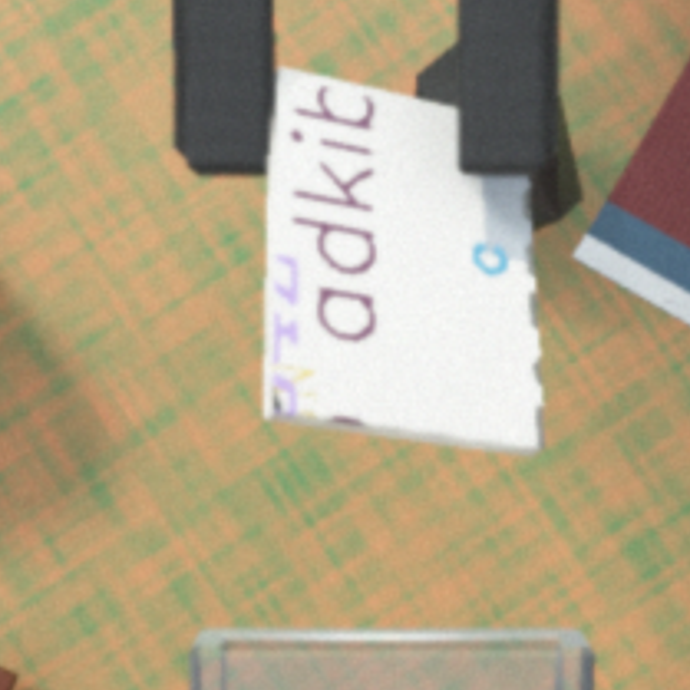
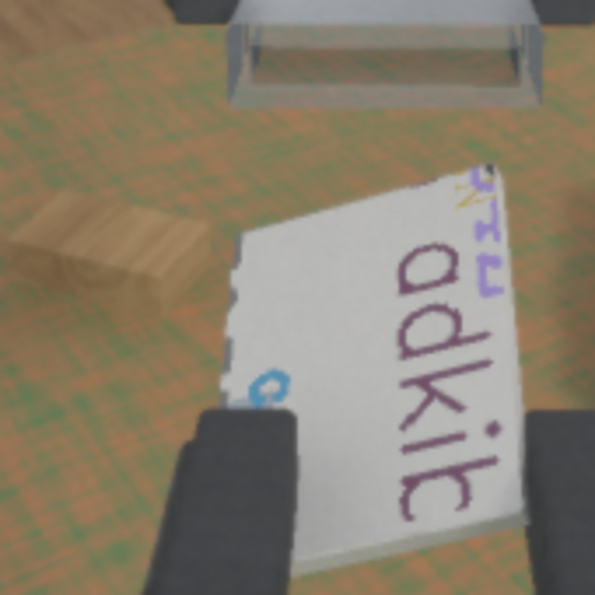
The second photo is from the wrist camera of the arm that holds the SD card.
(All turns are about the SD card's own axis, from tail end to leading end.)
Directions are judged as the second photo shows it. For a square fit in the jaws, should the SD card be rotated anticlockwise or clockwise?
clockwise
